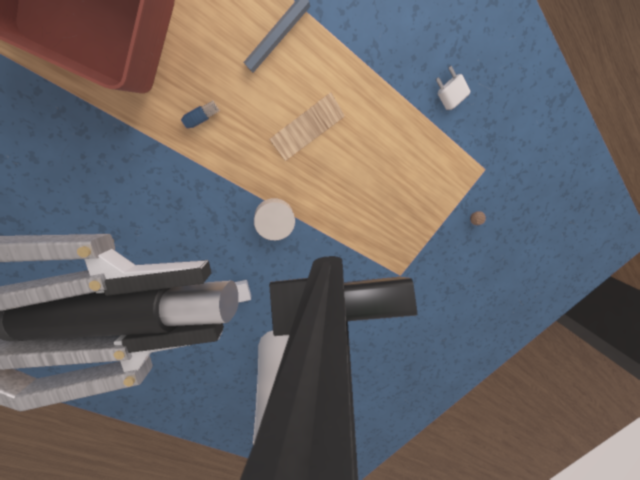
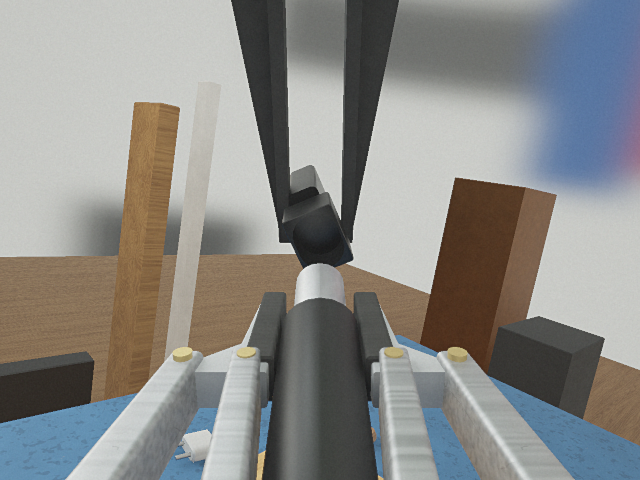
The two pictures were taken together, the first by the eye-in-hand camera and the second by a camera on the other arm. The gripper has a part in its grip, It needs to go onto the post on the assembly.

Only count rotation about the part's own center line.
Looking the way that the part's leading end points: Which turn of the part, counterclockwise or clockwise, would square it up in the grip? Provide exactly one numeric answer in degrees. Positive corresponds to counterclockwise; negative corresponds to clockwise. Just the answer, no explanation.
23
